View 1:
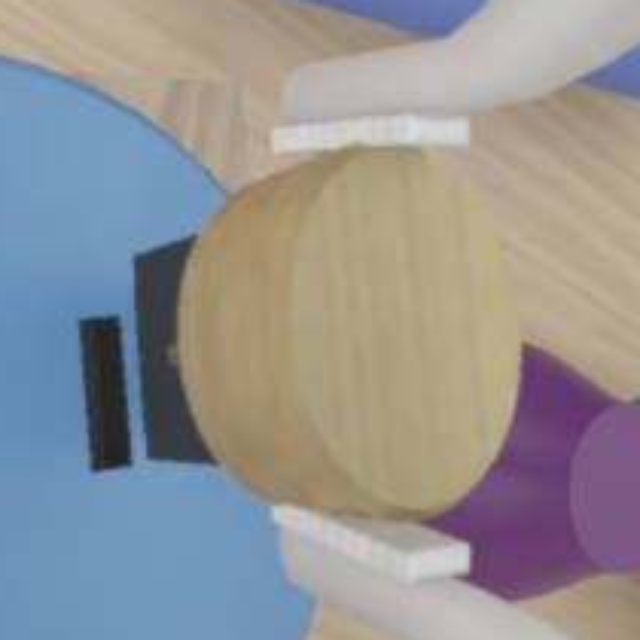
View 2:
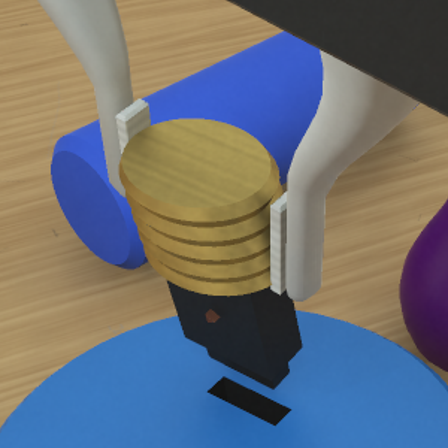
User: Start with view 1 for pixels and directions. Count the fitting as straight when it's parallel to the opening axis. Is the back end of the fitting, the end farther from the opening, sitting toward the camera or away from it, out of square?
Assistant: Toward the camera
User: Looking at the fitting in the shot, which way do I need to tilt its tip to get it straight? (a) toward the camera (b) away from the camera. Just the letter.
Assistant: a
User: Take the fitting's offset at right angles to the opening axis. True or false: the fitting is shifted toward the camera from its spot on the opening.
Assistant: False
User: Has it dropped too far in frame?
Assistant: No
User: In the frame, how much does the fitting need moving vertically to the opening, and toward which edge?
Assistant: 2.6 mm, toward the bottom edge
